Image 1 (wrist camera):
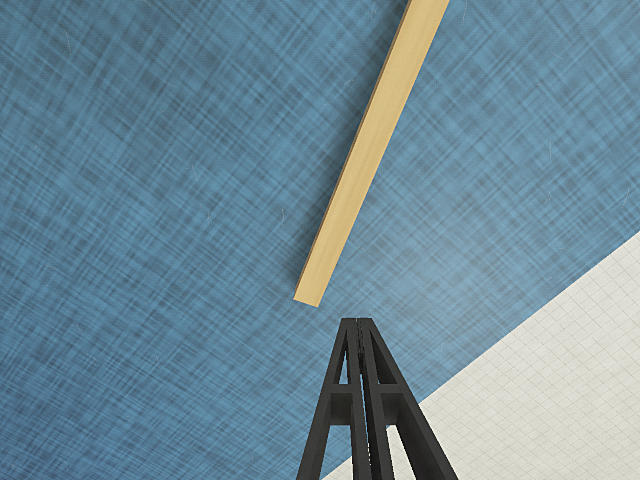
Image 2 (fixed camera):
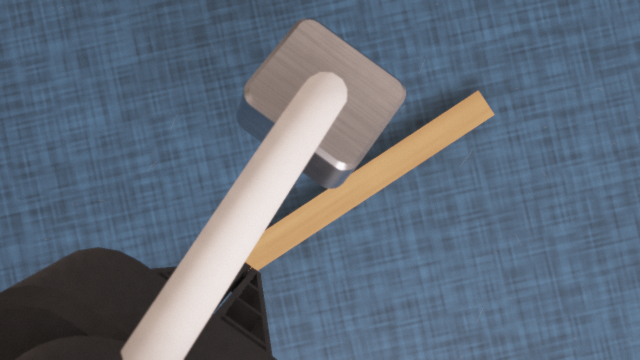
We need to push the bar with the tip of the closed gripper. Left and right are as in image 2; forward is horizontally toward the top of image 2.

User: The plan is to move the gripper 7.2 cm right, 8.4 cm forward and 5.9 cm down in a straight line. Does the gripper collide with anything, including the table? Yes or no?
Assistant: No
